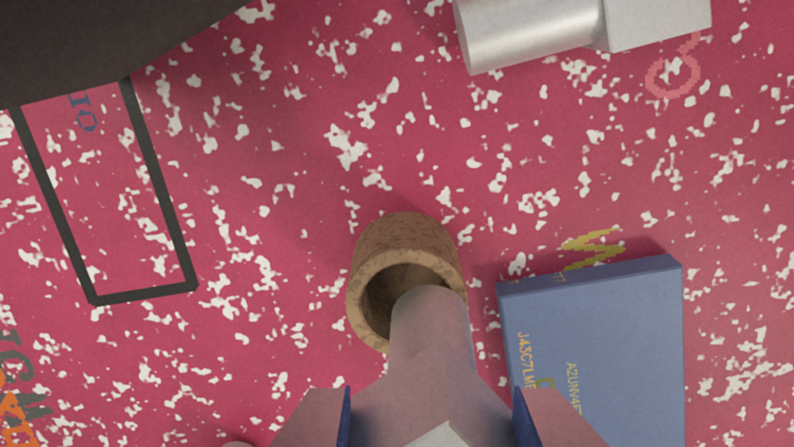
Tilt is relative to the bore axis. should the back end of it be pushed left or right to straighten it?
right
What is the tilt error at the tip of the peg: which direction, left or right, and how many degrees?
Right, 2.3°
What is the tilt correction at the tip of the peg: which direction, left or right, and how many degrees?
Left, 2.3°
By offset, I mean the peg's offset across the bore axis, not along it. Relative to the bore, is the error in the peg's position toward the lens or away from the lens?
Away from the lens
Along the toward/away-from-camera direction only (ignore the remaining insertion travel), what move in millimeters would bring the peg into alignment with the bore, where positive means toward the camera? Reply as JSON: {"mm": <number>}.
{"mm": 2.5}
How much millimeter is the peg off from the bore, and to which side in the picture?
5.7 mm to the right
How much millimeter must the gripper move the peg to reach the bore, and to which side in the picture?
5.7 mm to the left
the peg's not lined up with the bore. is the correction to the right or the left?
to the left
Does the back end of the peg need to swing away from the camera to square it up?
No
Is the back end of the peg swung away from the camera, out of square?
Yes
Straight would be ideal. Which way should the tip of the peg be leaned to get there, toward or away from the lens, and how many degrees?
Away from the lens, 3.2°
